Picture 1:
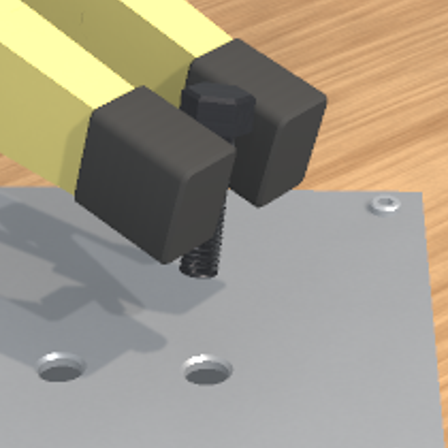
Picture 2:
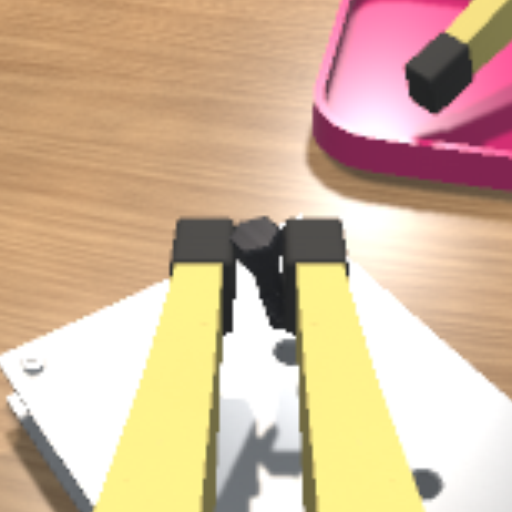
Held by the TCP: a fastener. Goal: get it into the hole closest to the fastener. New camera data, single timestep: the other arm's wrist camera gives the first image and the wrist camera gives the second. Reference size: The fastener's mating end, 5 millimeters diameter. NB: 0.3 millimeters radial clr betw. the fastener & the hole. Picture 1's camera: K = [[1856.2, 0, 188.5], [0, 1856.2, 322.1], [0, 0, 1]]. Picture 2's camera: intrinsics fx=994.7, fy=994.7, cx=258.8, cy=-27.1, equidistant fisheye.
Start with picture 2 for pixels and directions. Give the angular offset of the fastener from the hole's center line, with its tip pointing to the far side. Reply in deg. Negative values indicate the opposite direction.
3
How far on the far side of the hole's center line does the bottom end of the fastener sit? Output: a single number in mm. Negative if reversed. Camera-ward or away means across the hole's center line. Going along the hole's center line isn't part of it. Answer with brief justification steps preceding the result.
Picture 2: tip at (282, 320), hole at (290, 351)
Picture 1: tip at (198, 272), hole at (206, 370)
Let g be the gap along the axis, d the offset away from picture 2's camera, and s the offset to the right in picture 2
s ≈ -1.8 mm
In picture 2 it looks 5.6 mm out along the axis: 0.63 g + 0.78 d + 0.01 s = 5.6
In picture 1 it looks 12.1 mm out along the axis: 0.83 g - 0.39 d - 0.41 s = 12.1
Solving: g = 12.4 mm, d = -2.8 mm
Answer: -2.8
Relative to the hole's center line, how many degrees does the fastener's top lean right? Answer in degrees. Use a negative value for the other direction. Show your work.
Tip at (282, 320)
20 mm back along its center line: (258, 246)
If it were straight, that would be at (286, 242)
The difference has a component of 27.7 px left
At about 6.12 px/mm, that's 27.7 / 6.12 = 4.5 mm
Its top leans asin(4.5 / 20) = 13° that way, so its tip points right
Answer: -13
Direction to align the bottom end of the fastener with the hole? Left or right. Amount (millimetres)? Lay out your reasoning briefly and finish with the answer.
Tip at (282, 320), hole at (290, 351)
Gap along the axis ≈ 12.5 mm
Pushed straight in, it lands at (279, 362)
Its miss has a component of 9.9 px left
Scale that way ≈ 5.37 px/mm
Offset = 9.9 / 5.37 = 1.8 mm
Answer: 1.8 mm right
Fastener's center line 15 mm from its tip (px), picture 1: (211, 156)
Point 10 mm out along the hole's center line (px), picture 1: (205, 302)
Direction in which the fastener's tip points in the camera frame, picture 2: [0.21, 0.84, 0.51]
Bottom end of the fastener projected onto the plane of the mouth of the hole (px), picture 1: (200, 355)
